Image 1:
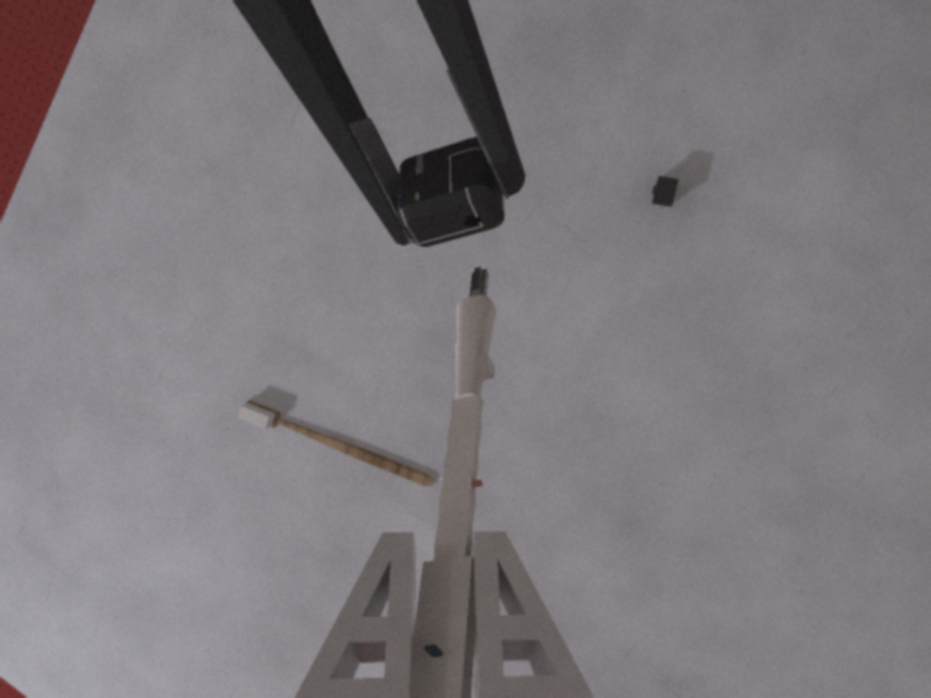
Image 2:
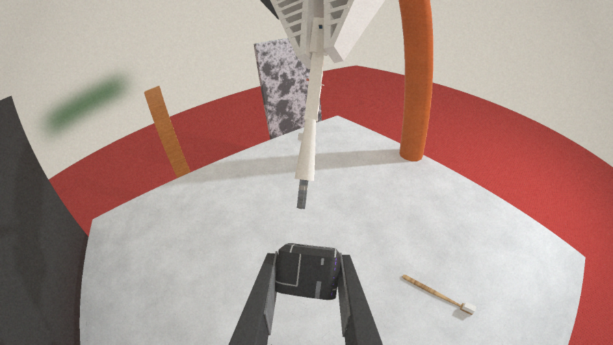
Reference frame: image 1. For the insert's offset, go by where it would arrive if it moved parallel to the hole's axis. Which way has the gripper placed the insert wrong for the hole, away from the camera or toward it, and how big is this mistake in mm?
Away from the camera, 0.9 mm.

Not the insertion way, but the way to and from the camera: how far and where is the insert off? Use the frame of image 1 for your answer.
0.9 mm too far from the camera

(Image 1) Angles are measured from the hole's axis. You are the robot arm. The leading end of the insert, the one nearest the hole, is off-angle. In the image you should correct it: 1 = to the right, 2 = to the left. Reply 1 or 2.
2

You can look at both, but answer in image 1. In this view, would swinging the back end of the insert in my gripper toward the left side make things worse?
Yes

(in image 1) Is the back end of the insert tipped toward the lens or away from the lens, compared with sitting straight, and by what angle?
Toward the lens, 10°

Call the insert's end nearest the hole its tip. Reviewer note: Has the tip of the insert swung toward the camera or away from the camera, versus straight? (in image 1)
The tip has swung 10° away from the camera.

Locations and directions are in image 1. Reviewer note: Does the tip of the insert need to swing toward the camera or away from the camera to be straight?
The tip needs to swing 10° toward the camera.

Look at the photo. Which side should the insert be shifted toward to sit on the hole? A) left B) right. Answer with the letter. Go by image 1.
A

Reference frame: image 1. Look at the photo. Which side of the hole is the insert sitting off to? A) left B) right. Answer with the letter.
B

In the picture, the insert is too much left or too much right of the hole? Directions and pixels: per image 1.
Too much right
